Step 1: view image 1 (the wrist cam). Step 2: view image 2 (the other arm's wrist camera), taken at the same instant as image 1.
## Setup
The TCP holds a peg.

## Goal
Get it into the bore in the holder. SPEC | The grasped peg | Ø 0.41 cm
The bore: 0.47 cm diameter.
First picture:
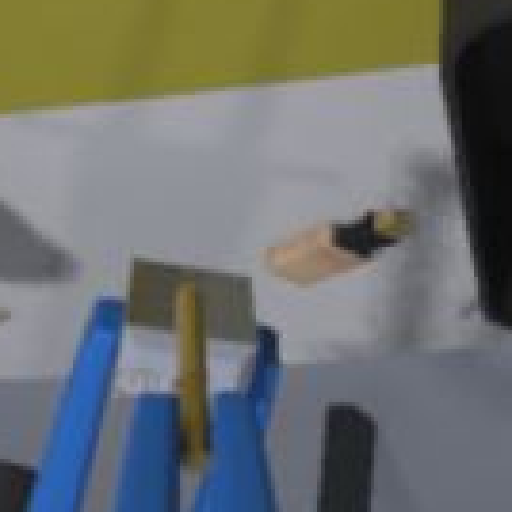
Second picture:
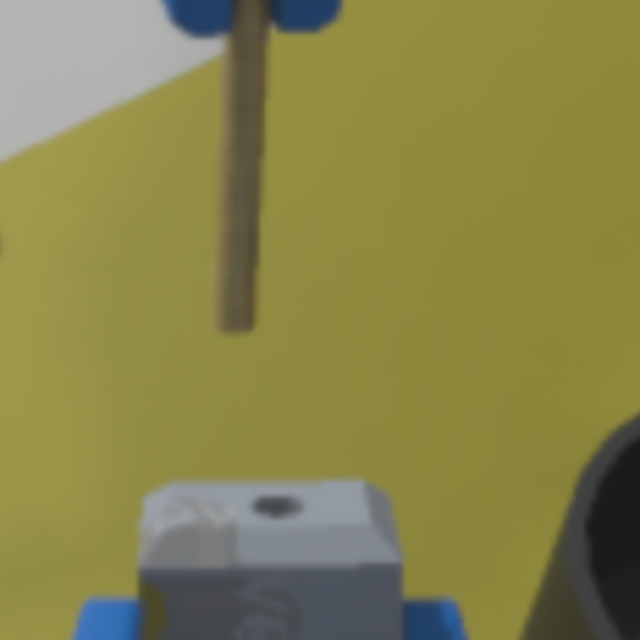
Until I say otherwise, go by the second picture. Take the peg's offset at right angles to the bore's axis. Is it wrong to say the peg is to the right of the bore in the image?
Yes
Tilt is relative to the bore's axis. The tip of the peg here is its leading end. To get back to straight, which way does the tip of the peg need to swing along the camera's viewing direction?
Toward the camera
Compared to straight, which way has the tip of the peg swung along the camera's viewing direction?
Away from the camera
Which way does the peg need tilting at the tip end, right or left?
Right
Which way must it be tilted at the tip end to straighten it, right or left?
right
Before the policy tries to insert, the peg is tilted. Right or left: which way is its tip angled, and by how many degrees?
Left, 3 degrees
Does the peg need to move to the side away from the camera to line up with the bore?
No
